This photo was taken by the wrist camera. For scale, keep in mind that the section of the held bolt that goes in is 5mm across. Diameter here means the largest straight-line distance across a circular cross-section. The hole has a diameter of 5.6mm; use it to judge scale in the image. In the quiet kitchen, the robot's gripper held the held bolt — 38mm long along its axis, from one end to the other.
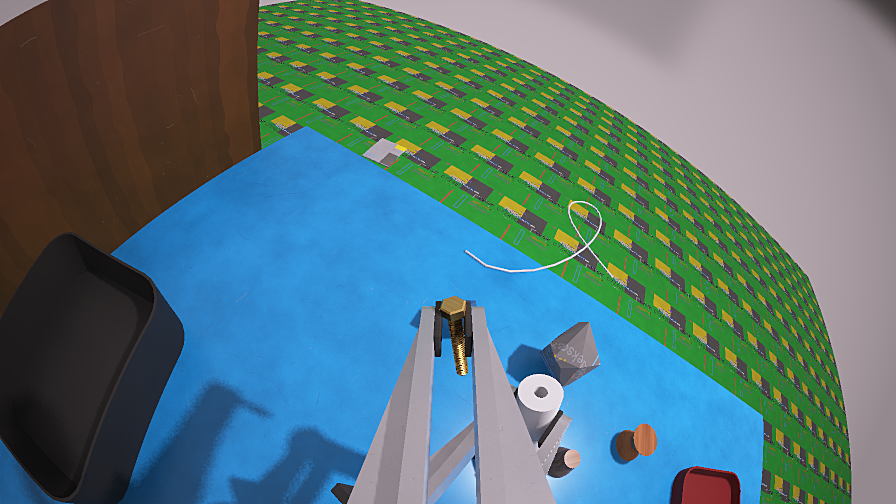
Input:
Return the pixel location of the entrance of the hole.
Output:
(540, 392)
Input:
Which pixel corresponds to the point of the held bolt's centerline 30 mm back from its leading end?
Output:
(455, 320)
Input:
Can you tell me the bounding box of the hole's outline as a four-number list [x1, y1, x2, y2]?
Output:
[533, 386, 547, 397]
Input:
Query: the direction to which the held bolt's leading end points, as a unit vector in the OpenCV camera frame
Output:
[0.11, 0.82, 0.57]
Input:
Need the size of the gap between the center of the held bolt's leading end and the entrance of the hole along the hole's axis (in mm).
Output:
2 mm
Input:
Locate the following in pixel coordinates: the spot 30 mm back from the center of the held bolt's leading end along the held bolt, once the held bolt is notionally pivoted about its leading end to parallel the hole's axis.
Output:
(462, 316)
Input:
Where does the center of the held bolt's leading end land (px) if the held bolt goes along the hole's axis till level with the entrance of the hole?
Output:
(462, 373)
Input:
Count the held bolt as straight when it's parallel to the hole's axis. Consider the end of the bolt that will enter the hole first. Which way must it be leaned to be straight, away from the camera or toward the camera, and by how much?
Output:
Toward the camera, 4°
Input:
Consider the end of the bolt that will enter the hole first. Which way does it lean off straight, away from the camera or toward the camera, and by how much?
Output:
Away from the camera, 4°
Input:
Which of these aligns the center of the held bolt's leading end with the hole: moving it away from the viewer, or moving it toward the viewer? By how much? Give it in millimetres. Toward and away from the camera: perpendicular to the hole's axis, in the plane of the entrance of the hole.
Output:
toward, 4 mm
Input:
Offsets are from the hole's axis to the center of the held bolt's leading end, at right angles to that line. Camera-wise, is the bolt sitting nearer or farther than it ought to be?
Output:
farther
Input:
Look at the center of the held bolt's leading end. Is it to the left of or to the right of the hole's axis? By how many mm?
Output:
left, 32 mm
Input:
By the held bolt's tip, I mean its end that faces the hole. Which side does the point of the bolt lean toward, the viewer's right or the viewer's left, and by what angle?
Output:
The viewer's right, 4°
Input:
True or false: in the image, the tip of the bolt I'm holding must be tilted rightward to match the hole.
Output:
False
